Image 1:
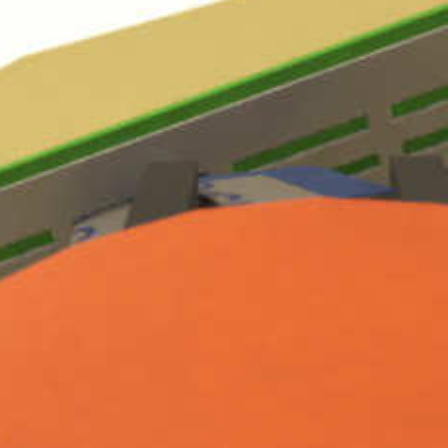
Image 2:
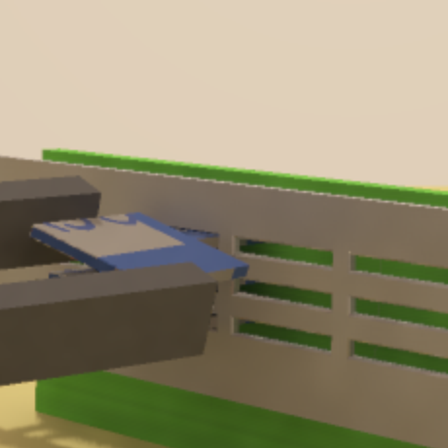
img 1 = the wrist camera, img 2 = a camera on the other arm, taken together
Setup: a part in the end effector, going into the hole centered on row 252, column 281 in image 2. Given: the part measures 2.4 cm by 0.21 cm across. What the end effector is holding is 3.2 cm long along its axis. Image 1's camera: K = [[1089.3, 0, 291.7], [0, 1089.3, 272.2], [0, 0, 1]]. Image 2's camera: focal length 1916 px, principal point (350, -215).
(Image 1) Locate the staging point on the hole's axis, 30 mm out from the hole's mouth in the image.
(323, 196)

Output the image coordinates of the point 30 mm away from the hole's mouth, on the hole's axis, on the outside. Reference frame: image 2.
(148, 269)

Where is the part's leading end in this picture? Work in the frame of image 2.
(192, 243)

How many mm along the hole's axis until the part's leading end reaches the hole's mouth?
11.1 mm

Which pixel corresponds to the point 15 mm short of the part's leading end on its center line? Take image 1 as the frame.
(275, 190)

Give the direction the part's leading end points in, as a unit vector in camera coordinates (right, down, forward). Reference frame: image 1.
[-0.37, -0.20, 0.91]

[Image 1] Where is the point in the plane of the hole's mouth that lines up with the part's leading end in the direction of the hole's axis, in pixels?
(239, 161)

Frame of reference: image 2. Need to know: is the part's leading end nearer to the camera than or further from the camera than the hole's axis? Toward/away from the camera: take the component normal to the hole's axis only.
further

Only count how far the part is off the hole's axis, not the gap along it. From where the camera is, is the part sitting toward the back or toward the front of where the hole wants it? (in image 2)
back

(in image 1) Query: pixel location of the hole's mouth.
(300, 147)

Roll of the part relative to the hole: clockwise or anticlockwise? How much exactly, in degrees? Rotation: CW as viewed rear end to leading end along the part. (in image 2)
17.8° clockwise

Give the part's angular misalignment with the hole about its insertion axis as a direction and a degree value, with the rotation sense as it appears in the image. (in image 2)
clockwise 17.8 deg

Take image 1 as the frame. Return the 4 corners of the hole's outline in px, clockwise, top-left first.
(230, 164), (365, 115), (370, 129), (236, 178)

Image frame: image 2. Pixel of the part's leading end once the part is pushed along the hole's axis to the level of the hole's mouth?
(239, 238)

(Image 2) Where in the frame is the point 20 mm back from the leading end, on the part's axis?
(129, 253)

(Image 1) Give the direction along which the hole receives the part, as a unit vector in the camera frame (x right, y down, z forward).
[-0.10, -0.35, 0.93]

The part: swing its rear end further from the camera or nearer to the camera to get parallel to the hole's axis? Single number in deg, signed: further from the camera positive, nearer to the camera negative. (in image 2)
17.3

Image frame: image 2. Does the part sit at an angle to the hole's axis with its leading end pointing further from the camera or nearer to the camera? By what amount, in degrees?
17.3° further

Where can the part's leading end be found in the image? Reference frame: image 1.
(243, 178)

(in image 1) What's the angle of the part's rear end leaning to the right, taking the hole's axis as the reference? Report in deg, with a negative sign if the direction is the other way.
17.2

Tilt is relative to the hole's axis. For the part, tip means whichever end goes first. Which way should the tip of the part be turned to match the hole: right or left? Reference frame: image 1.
Right
